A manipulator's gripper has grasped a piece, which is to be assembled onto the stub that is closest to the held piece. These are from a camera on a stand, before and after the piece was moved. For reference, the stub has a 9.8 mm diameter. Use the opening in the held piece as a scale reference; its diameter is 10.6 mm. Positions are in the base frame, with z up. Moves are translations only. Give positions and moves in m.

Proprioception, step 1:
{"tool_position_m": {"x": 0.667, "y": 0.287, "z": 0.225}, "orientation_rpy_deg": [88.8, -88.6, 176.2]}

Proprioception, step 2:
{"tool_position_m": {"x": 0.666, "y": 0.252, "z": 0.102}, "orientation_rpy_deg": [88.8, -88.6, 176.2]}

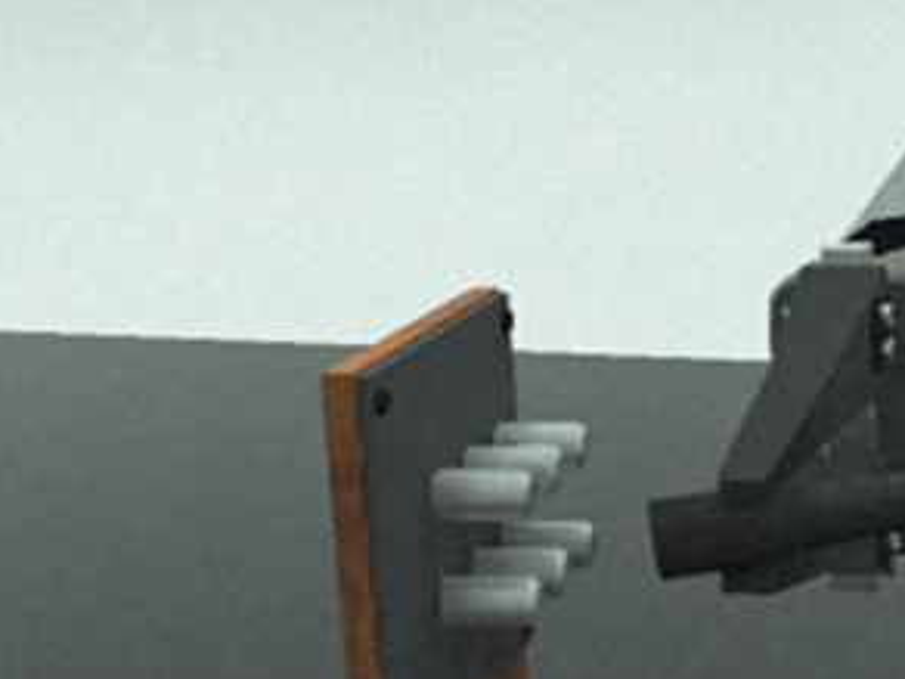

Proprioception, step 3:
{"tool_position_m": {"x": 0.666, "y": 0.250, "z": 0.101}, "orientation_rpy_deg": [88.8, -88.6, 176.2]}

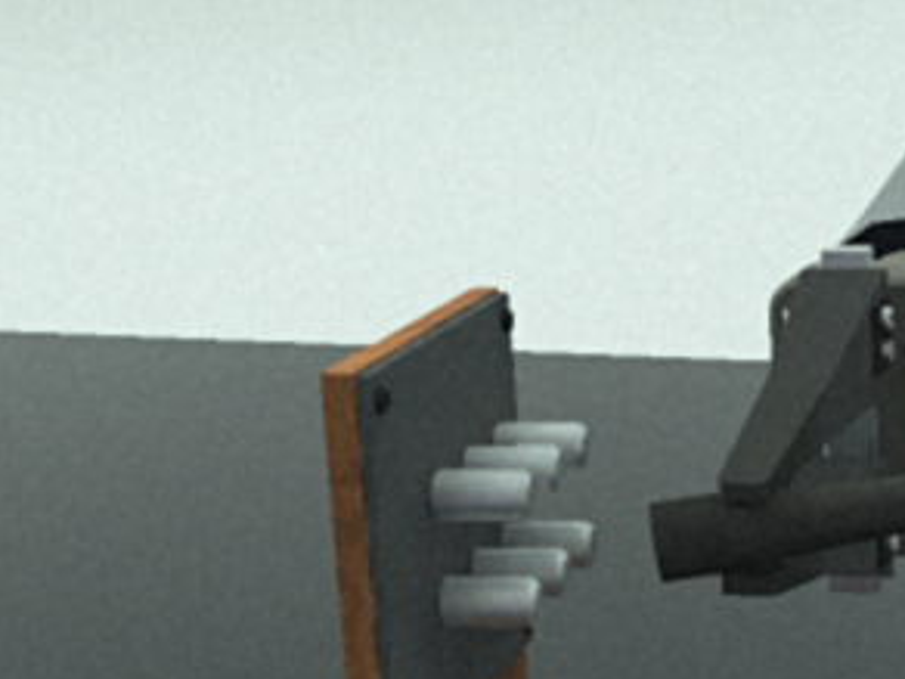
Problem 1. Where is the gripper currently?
{"x": 0.666, "y": 0.250, "z": 0.101}
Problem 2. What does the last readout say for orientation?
[88.8, -88.6, 176.2]
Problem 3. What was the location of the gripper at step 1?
{"x": 0.667, "y": 0.287, "z": 0.225}
